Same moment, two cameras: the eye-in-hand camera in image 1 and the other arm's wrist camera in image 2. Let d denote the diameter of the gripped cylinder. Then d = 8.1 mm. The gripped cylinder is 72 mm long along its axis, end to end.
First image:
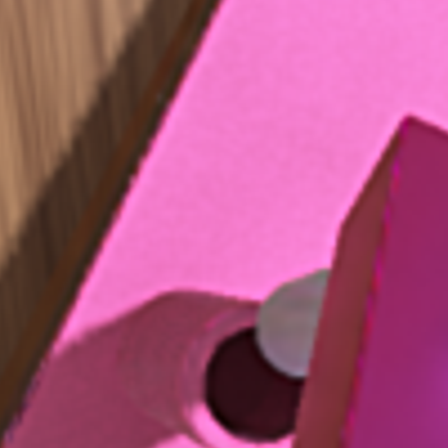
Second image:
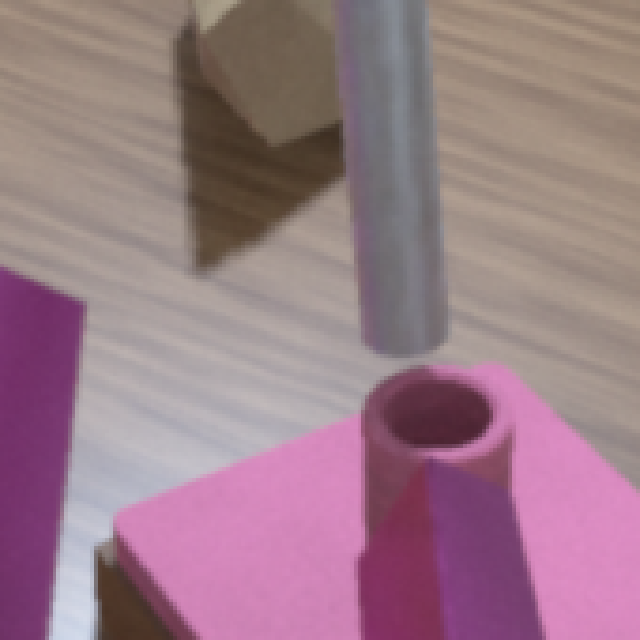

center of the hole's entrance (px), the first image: (262, 385)
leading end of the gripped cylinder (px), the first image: (304, 326)
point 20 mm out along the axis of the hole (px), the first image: (307, 401)
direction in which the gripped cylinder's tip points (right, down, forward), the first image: [-0.31, 0.19, 0.93]
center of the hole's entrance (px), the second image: (437, 409)
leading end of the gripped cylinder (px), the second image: (405, 332)
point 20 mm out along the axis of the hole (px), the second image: (438, 232)
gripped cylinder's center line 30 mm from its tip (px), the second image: (382, 37)
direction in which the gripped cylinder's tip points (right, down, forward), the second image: [0.11, 0.87, 0.49]
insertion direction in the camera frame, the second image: [0.06, 0.81, 0.58]
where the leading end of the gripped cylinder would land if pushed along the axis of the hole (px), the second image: (406, 375)
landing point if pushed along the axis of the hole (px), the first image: (293, 324)
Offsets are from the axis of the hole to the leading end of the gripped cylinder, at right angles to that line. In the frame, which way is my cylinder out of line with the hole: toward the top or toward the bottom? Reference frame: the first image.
top
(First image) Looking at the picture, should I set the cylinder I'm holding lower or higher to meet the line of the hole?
lower
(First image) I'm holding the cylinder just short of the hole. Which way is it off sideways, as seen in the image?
Right.
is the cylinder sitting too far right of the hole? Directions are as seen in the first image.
yes
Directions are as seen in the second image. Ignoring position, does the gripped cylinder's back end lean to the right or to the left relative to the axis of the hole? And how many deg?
left, 4 deg
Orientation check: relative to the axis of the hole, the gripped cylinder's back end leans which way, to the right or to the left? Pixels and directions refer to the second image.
left
